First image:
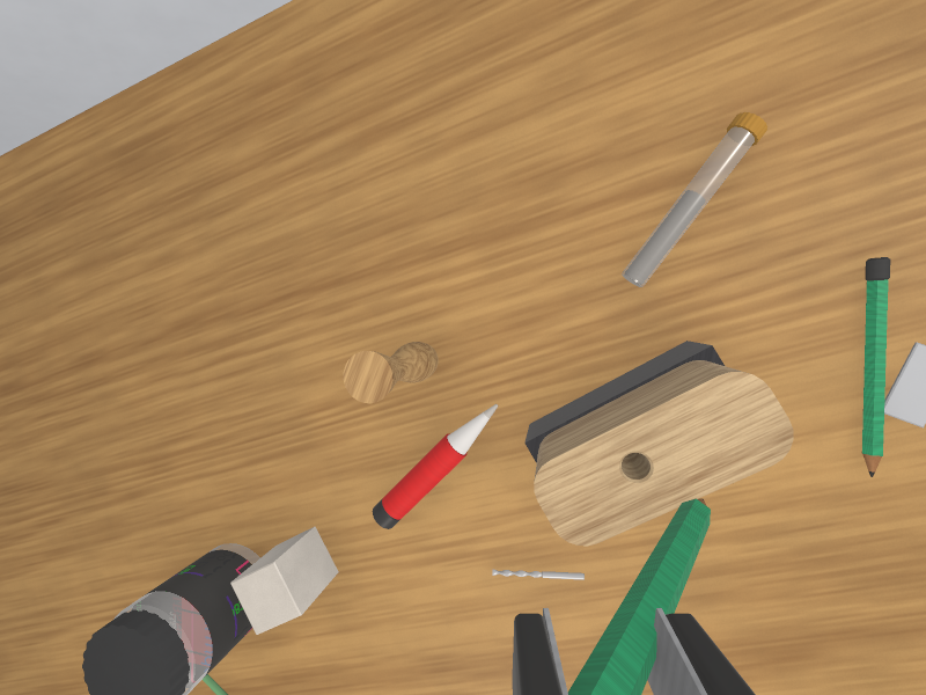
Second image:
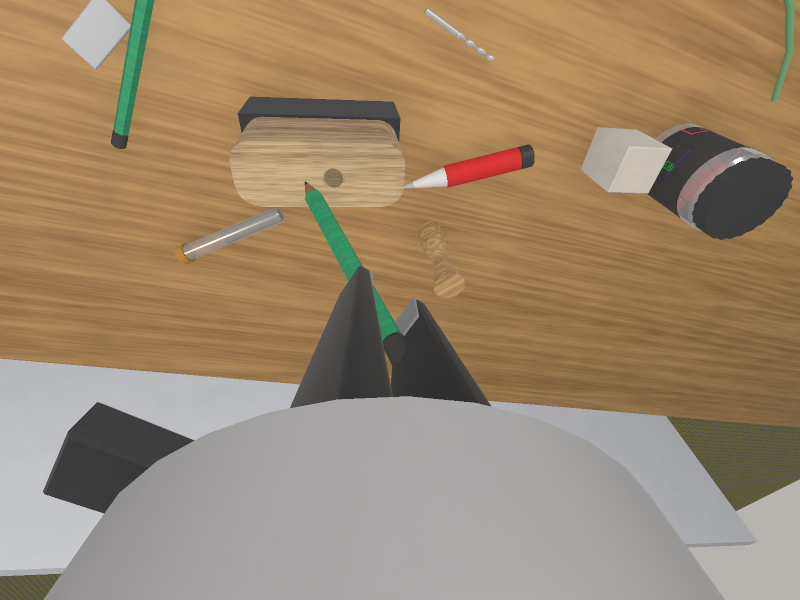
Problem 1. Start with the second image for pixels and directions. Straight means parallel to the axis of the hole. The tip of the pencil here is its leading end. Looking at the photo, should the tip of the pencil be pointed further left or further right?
It should be pointed further right.
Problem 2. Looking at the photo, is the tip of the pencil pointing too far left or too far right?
It's pointing too far left.
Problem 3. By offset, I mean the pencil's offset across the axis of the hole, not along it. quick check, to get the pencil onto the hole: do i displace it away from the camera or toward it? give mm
away from the camera, 6.7 mm
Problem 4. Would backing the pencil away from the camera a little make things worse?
No
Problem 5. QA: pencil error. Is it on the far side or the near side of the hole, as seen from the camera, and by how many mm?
Near side, 6.7 mm
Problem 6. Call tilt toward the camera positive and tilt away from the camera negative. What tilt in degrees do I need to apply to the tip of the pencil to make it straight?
-10°
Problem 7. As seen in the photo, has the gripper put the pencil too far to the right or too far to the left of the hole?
It has put it too far to the left.
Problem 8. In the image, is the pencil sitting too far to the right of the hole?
No
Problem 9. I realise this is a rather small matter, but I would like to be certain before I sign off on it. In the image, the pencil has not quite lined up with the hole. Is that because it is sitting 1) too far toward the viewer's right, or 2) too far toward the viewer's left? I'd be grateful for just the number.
2
